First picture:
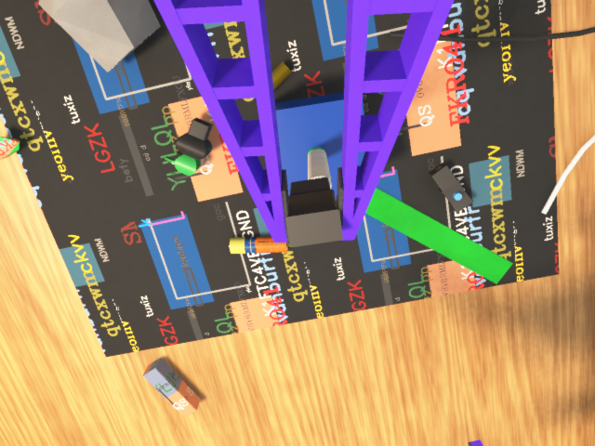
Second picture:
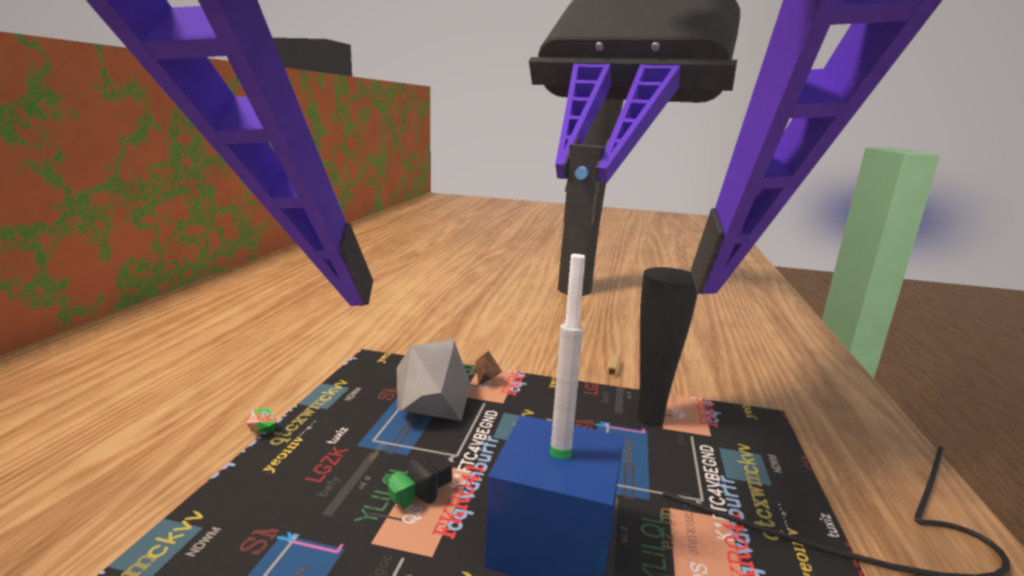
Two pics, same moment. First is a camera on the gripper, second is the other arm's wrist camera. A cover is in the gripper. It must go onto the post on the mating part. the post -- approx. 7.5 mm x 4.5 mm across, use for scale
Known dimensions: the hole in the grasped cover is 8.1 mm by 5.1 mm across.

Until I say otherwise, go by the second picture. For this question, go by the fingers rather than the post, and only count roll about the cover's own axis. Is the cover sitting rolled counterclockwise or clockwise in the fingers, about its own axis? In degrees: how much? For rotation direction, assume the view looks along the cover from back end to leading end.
6° counterclockwise
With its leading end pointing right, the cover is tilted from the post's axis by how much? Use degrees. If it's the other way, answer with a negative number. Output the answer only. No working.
-1
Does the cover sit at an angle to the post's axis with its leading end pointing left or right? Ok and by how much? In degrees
1° left
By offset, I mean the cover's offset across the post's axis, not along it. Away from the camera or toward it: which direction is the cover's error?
Away from the camera.
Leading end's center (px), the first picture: [311, 193]
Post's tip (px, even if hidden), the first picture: [322, 209]
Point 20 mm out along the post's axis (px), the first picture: [323, 224]
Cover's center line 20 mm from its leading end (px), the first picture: [312, 209]
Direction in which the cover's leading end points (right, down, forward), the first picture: [0.00, -0.35, 0.94]
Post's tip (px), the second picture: [578, 255]
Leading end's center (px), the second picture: [578, 222]
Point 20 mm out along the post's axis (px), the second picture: [581, 217]
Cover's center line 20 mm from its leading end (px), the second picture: [582, 185]
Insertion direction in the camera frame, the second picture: [-0.05, 0.95, 0.32]
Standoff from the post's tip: 14.9 mm
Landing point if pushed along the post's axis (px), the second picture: [576, 249]
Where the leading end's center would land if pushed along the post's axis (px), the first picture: [311, 184]
